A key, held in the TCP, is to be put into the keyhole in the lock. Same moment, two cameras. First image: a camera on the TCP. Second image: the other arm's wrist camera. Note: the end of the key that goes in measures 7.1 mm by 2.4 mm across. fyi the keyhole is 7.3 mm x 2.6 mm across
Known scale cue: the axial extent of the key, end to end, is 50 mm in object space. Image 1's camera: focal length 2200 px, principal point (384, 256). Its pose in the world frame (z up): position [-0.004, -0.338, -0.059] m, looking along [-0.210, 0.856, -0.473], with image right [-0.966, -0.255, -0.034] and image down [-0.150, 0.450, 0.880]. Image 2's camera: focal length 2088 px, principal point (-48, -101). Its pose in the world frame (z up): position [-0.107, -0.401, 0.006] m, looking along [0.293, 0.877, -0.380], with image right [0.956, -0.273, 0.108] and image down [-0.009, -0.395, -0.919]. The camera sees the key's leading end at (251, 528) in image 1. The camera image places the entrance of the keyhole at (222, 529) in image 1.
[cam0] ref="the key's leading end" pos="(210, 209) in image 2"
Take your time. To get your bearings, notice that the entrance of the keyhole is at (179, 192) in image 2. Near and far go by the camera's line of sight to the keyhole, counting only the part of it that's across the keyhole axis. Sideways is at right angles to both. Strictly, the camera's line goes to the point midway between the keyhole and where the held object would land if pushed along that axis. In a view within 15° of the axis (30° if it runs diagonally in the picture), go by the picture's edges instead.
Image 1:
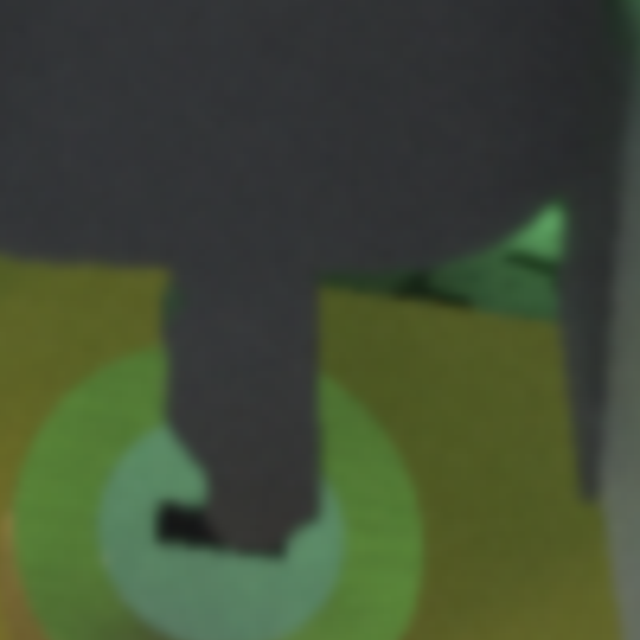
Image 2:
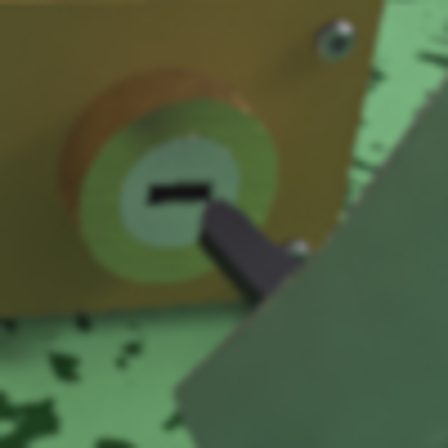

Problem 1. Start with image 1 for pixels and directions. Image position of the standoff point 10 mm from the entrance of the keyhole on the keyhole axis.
(261, 459)

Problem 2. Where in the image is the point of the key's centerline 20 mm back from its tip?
(232, 285)

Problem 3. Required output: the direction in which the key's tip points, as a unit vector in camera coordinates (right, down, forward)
[-0.01, 0.61, 0.79]

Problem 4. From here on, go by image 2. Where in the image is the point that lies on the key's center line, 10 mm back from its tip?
(270, 274)

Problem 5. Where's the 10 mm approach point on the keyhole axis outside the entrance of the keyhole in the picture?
(217, 245)

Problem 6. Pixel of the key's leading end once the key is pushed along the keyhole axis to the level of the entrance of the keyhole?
(182, 170)

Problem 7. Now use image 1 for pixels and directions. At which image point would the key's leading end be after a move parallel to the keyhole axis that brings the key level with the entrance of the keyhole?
(221, 578)

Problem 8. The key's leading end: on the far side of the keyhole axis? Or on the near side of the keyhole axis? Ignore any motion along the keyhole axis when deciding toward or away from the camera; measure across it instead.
Near side

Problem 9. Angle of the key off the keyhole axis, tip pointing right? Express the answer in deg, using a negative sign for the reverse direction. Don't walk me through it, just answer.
17

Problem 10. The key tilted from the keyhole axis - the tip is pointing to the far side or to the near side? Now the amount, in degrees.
3° to the near side

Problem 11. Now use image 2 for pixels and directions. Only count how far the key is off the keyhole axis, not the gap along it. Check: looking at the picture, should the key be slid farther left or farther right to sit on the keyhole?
Farther left
